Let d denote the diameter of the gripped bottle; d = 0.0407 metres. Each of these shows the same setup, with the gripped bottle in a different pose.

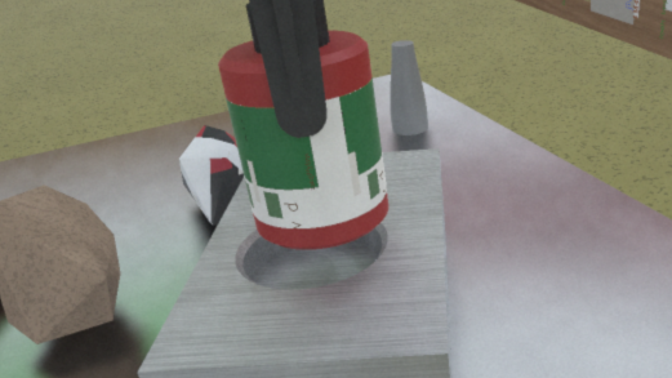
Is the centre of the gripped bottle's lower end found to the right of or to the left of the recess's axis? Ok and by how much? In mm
5.0 mm right
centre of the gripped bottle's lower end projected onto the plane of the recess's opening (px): (328, 242)

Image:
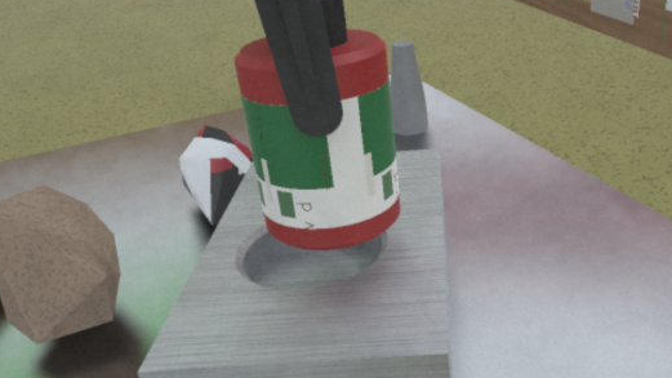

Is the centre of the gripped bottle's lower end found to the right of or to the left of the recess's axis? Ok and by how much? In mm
8.1 mm right

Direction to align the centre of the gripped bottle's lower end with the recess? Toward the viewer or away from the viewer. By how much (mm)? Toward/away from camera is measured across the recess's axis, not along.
3.2 mm away
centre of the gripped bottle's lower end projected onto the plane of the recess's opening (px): (338, 245)

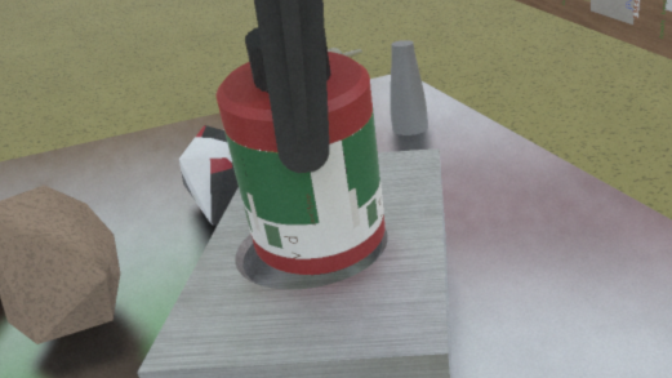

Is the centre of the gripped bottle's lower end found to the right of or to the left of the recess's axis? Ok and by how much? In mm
3.1 mm right

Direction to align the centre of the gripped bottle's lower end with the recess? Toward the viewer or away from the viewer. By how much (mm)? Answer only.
0.0 mm
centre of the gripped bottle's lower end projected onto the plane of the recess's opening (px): (322, 242)

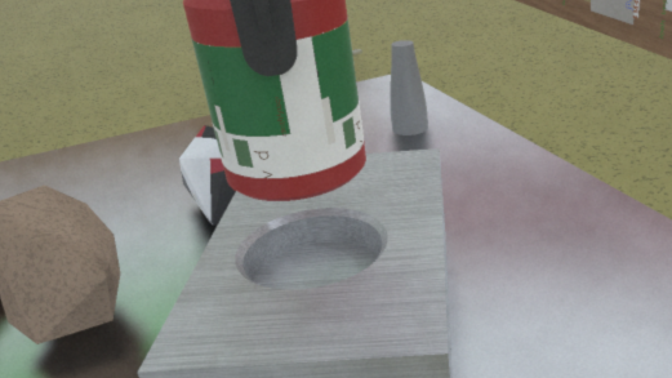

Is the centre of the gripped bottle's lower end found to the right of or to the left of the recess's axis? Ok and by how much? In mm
0.0 mm

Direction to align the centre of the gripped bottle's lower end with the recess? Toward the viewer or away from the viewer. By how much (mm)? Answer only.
0.0 mm
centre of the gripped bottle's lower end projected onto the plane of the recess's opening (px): (312, 244)

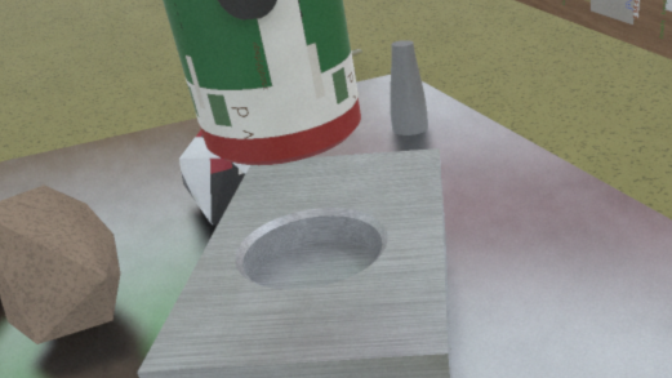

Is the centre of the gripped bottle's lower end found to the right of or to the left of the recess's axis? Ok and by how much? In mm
1.5 mm left

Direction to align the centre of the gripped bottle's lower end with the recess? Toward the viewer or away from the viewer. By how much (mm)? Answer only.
14.1 mm away
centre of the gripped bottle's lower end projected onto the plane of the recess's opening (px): (312, 269)

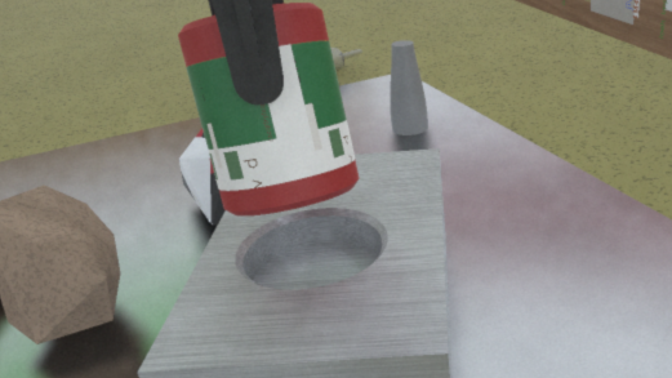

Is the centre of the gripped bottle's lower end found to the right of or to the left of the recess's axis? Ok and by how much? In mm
2.7 mm left
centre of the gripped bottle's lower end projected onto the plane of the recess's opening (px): (303, 246)

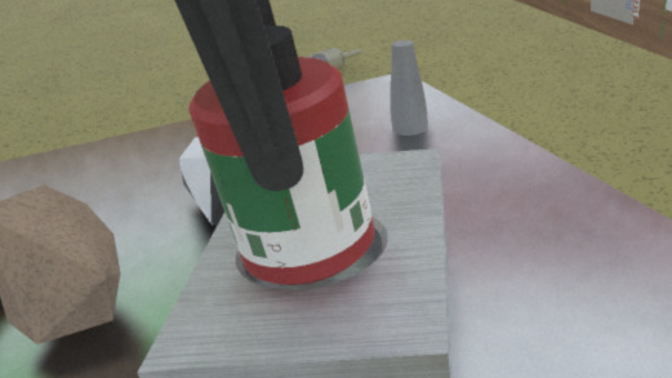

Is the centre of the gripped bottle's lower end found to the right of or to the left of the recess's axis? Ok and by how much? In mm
0.6 mm left

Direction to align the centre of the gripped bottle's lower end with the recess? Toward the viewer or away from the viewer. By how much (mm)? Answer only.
4.2 mm away
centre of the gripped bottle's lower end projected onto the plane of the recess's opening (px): (311, 251)

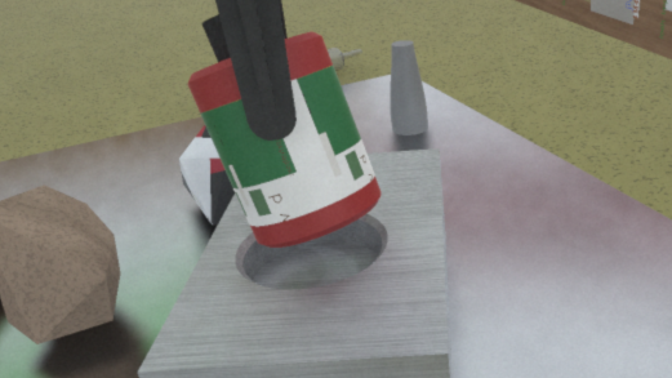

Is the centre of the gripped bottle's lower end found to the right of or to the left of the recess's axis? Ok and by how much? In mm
4.3 mm right

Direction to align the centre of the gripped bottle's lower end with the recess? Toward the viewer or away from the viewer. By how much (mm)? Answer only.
0.0 mm
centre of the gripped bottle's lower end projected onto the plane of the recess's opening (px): (325, 242)
